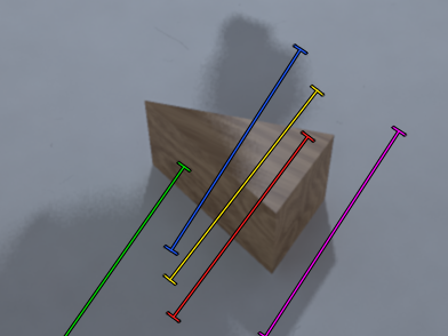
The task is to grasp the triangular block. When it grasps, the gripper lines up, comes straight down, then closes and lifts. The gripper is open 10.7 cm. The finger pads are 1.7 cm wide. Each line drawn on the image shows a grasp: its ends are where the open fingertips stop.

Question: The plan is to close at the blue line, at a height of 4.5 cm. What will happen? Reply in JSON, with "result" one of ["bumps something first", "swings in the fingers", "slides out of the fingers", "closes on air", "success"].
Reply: {"result": "closes on air"}
